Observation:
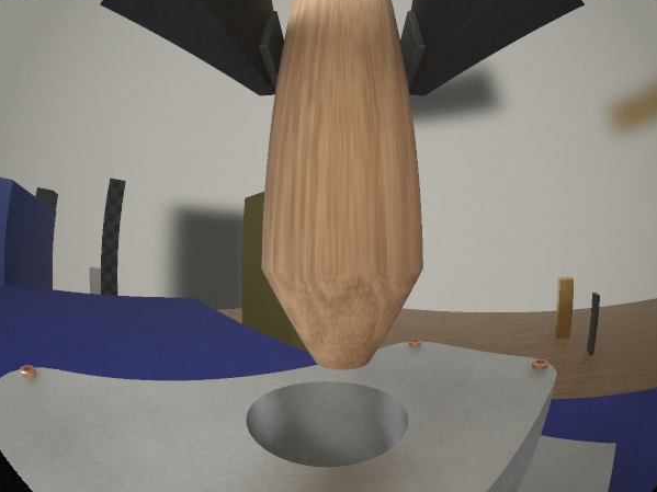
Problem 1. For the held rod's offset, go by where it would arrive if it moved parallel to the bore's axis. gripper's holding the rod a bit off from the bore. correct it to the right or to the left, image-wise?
to the left
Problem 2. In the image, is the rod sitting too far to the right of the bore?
Yes
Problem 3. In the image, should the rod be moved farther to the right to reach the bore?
No
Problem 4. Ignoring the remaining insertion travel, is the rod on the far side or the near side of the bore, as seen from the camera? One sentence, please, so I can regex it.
It is on the far side.
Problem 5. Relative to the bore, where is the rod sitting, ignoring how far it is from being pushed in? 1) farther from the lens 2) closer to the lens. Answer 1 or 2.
1
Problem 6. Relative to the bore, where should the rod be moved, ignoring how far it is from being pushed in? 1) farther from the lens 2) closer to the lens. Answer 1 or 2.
2
